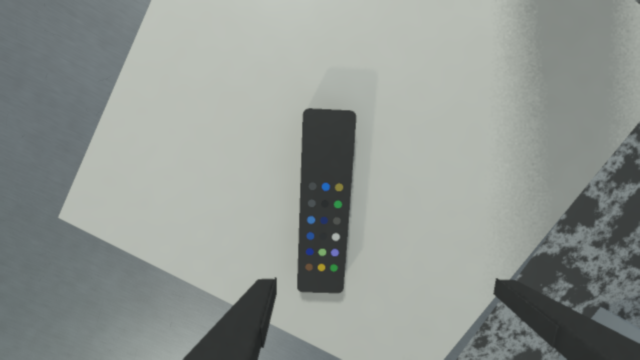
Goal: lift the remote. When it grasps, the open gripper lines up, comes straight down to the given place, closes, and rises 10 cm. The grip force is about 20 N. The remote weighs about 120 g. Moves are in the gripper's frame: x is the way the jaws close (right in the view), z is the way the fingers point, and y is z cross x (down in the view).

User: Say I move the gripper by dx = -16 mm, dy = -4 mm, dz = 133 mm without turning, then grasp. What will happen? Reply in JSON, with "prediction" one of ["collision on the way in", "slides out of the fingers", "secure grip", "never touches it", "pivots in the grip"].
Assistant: {"prediction": "never touches it"}

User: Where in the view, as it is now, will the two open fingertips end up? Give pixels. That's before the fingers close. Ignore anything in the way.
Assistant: (282, 188) and (369, 189)

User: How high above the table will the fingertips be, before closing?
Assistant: 22 mm

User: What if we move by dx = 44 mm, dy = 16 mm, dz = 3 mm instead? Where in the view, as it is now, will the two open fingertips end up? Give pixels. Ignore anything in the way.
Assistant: (395, 319) and (594, 319)
